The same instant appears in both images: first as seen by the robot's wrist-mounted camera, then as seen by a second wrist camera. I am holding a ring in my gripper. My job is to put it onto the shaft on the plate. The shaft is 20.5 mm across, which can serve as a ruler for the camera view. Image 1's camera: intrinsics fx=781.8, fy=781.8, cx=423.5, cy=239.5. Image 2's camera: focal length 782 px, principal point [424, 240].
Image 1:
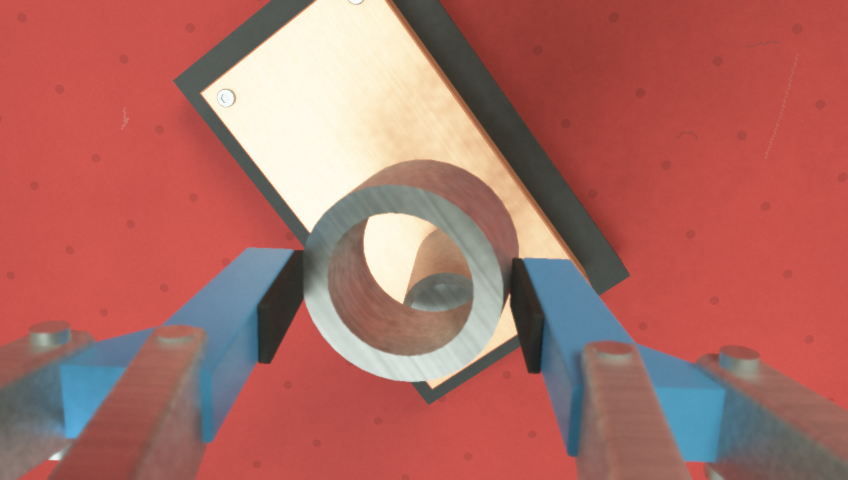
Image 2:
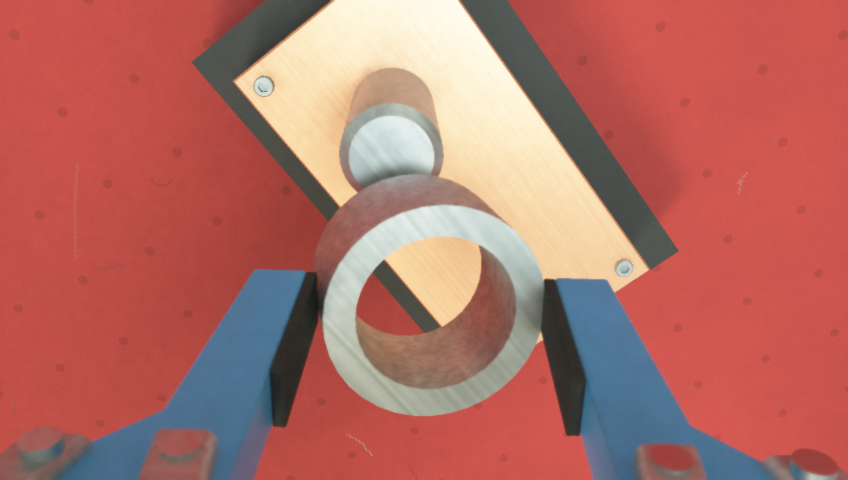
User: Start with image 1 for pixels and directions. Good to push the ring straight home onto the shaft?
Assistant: Not yet. Swing the ring's rear end 10 degrees right and 4 degrees toward the camera, pivoting on its leading end. Move the ring 6.3 mm right and 18.3 mm away from the camera. Then push it straight on.
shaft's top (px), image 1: [446, 319]
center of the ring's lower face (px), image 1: [427, 249]
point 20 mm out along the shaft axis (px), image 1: [442, 355]
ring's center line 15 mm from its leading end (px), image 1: [408, 274]
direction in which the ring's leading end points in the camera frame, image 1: [0.24, -0.30, 0.92]
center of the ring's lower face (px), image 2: [412, 270]
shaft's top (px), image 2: [391, 158]
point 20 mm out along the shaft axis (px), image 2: [390, 189]
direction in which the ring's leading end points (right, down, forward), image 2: [-0.21, -0.31, 0.93]
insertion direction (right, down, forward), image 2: [-0.03, -0.37, 0.93]
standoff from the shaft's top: 10.7 mm
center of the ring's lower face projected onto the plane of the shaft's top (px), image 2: [411, 249]
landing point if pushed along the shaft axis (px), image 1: [430, 236]
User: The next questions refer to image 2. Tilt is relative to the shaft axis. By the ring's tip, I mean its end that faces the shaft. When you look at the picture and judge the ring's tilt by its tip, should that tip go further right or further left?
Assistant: The tip should go further right.
